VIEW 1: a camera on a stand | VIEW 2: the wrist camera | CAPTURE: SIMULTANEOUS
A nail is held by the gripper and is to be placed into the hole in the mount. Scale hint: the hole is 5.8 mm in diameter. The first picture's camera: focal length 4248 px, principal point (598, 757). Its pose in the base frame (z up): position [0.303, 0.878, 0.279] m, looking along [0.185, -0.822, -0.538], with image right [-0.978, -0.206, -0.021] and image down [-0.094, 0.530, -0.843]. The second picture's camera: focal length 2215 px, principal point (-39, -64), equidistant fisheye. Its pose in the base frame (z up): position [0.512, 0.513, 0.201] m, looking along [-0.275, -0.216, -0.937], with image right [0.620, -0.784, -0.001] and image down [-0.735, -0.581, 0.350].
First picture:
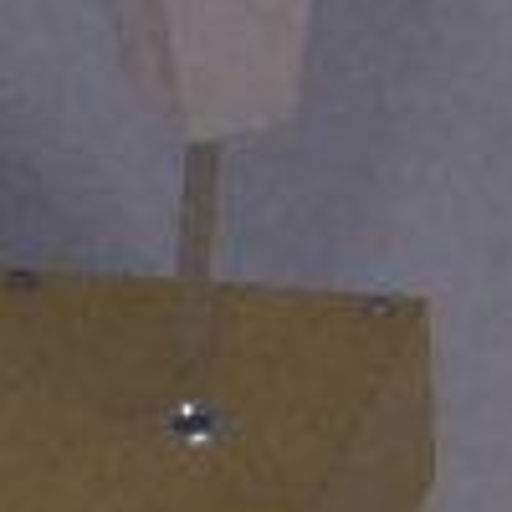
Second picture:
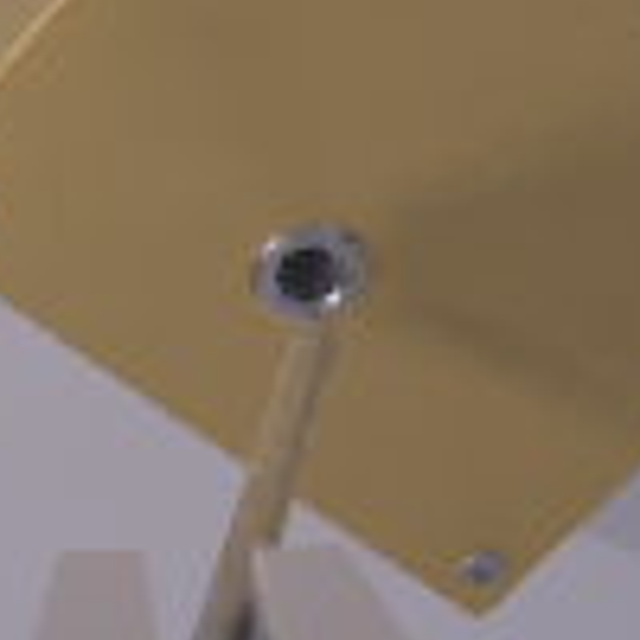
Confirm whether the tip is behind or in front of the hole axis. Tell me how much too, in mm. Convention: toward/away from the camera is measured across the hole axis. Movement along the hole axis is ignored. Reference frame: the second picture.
0.3 mm in front
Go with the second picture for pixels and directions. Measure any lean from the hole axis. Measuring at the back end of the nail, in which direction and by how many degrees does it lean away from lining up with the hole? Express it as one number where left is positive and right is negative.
+17°
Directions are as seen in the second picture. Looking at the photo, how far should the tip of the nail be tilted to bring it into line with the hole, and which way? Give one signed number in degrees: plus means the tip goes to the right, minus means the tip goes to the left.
-17°
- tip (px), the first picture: (183, 373)
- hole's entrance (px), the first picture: (191, 419)
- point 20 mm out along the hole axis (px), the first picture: (179, 275)
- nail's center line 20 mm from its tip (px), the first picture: (194, 251)
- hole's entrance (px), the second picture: (309, 278)
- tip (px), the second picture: (325, 309)
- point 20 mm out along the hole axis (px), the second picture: (342, 398)
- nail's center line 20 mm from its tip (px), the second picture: (285, 438)
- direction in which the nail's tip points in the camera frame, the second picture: [0.30, -0.36, 0.88]
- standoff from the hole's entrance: 6.3 mm
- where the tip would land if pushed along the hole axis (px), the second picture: (315, 274)
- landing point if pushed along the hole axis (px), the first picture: (186, 418)
